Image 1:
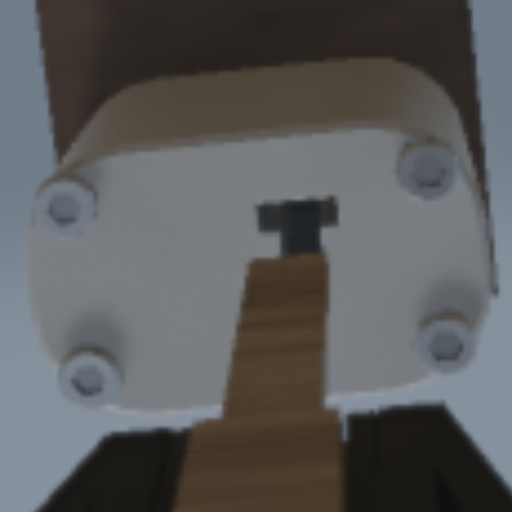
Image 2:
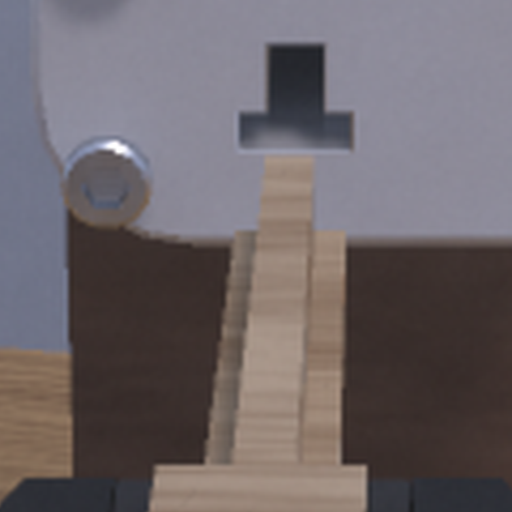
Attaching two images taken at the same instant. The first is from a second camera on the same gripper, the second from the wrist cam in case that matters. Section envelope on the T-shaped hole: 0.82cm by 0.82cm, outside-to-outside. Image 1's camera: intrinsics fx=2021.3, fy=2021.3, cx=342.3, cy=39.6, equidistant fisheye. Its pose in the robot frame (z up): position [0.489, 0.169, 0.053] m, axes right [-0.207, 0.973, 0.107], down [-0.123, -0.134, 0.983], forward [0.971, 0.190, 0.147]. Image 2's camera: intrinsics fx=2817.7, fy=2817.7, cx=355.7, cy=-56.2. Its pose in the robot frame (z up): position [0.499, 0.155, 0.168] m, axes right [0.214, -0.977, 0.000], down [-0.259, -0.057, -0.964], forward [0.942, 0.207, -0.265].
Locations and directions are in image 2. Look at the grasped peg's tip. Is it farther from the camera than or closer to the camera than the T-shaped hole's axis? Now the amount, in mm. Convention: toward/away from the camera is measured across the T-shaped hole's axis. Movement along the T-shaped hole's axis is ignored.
0 mm
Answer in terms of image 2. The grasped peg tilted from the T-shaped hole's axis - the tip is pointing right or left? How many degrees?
0°
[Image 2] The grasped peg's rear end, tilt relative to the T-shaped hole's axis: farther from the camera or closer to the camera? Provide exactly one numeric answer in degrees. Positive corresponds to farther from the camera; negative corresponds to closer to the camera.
0
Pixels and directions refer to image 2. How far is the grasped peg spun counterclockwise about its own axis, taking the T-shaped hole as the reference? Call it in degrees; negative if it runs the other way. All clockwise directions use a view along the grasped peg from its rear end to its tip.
0
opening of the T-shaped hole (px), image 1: (300, 239)
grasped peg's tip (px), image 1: (292, 293)
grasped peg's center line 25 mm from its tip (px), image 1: (284, 377)
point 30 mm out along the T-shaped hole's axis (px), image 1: (291, 322)
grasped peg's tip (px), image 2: (290, 207)
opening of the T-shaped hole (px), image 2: (294, 98)
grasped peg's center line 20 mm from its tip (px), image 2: (280, 329)
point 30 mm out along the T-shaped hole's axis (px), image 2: (284, 252)
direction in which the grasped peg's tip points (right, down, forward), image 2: [0.01, -0.27, 0.96]
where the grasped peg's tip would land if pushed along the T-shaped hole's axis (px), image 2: (297, 102)
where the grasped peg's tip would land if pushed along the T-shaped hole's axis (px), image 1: (298, 236)
